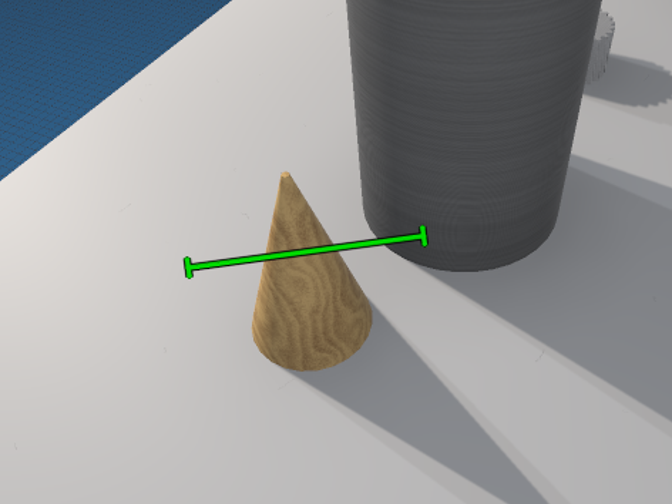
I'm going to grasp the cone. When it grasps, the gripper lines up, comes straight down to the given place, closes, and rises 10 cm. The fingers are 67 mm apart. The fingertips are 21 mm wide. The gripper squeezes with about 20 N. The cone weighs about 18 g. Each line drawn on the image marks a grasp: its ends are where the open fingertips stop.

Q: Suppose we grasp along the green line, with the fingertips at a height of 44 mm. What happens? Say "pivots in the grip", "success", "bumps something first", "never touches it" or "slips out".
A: success
